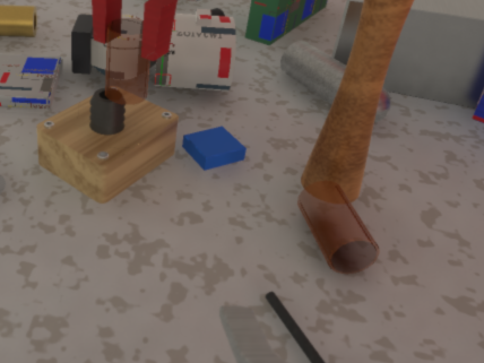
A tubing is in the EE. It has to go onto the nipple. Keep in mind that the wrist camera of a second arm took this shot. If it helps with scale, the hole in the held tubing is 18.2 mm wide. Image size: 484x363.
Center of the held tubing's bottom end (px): [126, 94]
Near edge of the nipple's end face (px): [107, 102]
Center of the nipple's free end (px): [108, 94]
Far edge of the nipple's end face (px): [108, 87]
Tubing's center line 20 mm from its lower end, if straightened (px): [128, 57]
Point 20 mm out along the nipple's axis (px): [109, 57]
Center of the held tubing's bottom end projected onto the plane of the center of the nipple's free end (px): [126, 94]

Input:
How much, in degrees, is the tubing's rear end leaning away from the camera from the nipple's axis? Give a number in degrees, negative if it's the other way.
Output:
0

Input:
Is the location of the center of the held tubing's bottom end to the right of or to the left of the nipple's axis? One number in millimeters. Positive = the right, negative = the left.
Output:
8.8

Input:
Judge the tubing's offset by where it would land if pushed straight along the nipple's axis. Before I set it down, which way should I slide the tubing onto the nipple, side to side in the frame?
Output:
Left

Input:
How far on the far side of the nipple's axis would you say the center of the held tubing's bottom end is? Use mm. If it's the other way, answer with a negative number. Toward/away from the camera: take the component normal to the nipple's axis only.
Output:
1.1
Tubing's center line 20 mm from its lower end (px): [128, 57]
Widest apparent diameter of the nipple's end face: 28 px
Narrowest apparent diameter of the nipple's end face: 14 px

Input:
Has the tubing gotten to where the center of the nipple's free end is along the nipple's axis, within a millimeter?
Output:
Yes
